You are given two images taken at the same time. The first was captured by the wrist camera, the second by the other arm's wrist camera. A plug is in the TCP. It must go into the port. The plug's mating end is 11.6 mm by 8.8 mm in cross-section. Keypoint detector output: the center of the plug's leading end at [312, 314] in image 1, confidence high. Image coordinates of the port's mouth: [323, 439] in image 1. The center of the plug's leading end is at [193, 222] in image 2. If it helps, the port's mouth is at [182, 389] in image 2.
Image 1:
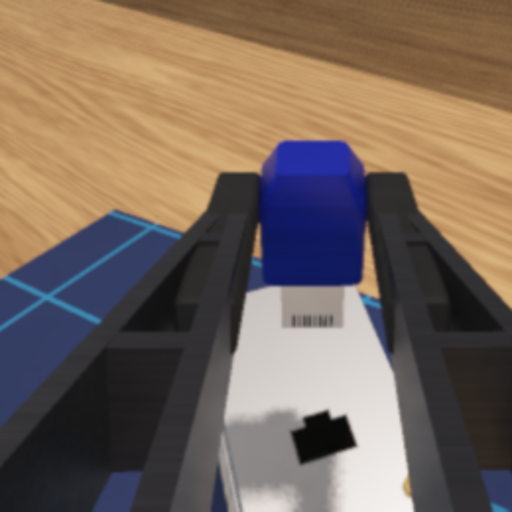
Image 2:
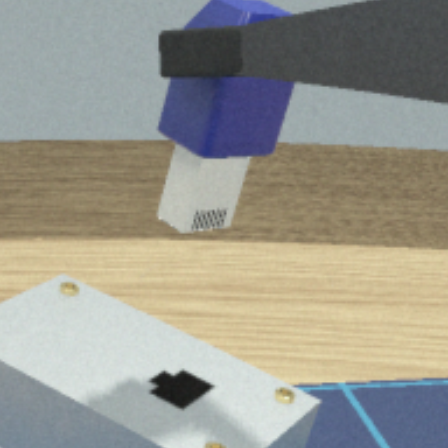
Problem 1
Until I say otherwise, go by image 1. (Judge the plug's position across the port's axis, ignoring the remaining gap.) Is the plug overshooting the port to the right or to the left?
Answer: left

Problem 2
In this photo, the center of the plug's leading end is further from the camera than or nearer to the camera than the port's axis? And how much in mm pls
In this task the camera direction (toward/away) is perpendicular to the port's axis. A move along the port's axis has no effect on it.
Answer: Further, 5.9 mm

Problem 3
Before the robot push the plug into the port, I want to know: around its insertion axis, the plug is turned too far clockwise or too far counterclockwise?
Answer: Too far clockwise

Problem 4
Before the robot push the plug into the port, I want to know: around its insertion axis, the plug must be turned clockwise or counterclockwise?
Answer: Counterclockwise

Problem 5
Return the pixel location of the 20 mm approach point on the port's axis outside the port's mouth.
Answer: [322, 378]

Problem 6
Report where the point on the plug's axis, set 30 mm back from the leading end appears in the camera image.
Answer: [312, 199]

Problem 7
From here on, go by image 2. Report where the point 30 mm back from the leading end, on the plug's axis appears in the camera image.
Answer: [239, 60]

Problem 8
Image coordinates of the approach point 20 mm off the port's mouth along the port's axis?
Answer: [207, 294]

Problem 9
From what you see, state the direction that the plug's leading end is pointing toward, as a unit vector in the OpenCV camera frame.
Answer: [-0.23, 0.77, 0.59]

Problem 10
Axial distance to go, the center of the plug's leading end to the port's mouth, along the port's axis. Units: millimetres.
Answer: 31.6 mm

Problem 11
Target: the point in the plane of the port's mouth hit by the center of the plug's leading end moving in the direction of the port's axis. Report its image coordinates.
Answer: [155, 375]

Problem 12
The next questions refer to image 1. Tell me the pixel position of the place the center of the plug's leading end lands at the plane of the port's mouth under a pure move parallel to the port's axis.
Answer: [315, 412]

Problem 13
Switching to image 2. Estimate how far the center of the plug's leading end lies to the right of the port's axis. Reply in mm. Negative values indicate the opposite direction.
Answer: -5.6

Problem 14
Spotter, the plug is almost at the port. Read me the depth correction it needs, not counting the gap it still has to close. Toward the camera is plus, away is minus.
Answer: +2.5 mm

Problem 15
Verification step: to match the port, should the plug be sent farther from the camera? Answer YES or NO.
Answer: NO
